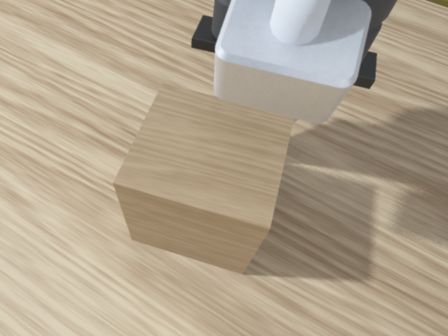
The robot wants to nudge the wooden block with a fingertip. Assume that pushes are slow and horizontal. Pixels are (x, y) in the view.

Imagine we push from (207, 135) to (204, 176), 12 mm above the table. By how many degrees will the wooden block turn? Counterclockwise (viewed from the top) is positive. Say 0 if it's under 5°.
0
